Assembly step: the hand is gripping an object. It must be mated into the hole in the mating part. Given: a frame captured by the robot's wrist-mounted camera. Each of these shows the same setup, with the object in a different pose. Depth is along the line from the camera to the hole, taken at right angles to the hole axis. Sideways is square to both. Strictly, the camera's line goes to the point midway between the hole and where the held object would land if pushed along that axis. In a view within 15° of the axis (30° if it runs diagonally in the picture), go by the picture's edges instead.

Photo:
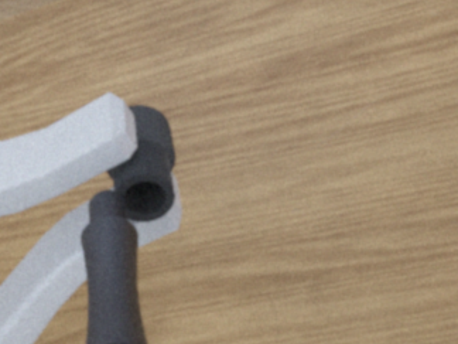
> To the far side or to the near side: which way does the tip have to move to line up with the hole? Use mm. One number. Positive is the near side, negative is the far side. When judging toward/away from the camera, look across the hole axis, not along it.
-1.1
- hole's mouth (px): (144, 198)
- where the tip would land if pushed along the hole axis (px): (107, 198)

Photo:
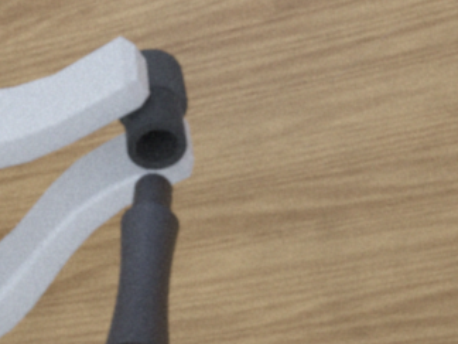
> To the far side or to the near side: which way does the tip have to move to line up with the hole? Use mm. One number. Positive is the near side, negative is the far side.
+2.1
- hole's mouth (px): (156, 147)
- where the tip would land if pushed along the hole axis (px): (150, 156)

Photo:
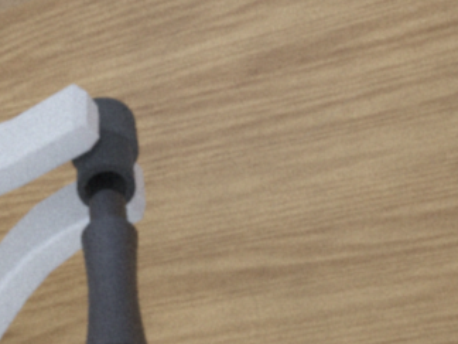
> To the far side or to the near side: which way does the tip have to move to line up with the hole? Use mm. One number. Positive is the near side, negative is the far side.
0.0
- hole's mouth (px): (106, 188)
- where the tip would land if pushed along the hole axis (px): (106, 188)

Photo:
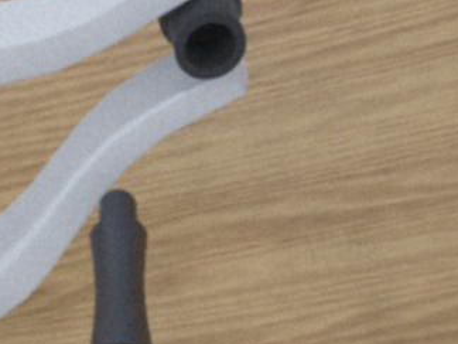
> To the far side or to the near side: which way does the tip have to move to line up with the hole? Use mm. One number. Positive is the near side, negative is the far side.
+27.7
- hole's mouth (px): (210, 47)
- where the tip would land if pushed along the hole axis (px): (117, 199)

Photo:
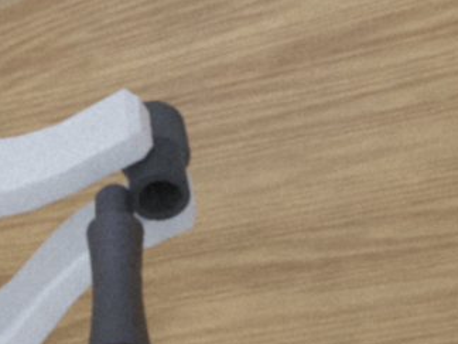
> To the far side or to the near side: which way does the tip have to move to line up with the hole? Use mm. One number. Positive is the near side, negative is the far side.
-1.8
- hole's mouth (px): (160, 197)
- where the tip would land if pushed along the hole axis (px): (113, 196)

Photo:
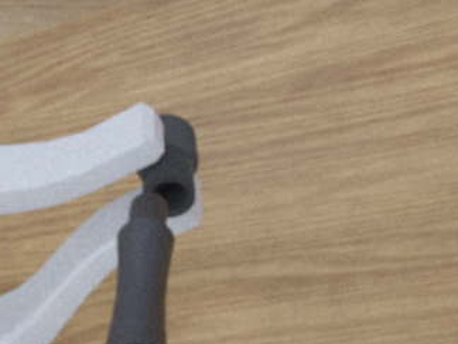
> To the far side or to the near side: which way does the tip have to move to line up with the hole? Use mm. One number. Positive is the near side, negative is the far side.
-11.9
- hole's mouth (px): (169, 197)
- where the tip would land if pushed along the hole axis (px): (147, 153)

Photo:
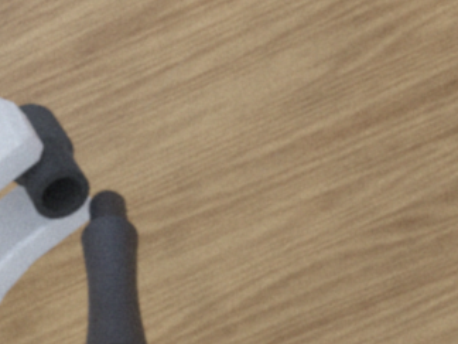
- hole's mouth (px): (62, 195)
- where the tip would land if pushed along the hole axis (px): (96, 187)

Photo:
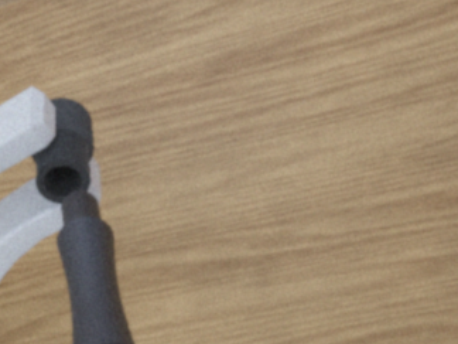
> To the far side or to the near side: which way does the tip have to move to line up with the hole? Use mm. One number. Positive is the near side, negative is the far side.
-6.8
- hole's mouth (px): (63, 182)
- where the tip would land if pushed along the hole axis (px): (76, 155)
